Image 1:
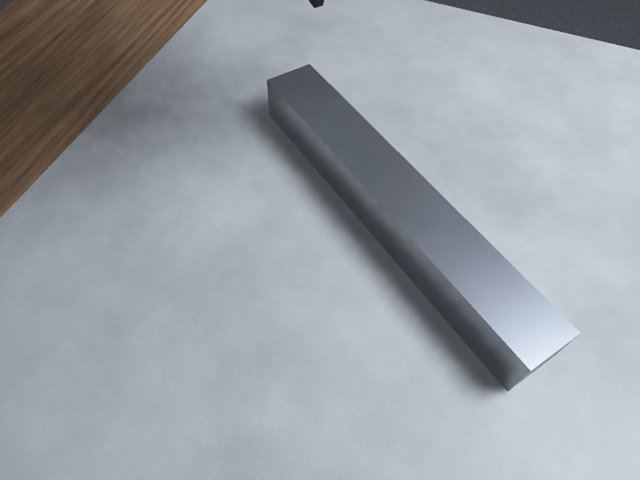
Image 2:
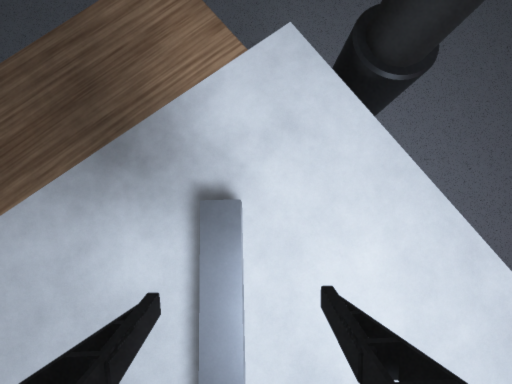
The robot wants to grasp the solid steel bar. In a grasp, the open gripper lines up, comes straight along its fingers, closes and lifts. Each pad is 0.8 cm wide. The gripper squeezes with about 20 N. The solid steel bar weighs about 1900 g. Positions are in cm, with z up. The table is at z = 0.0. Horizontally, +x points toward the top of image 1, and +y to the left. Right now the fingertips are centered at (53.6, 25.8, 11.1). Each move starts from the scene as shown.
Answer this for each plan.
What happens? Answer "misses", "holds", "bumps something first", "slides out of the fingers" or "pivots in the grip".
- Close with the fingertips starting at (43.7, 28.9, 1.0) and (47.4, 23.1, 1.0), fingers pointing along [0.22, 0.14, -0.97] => bumps something first
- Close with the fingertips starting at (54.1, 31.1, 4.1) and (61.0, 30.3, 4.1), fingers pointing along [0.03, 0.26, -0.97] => misses
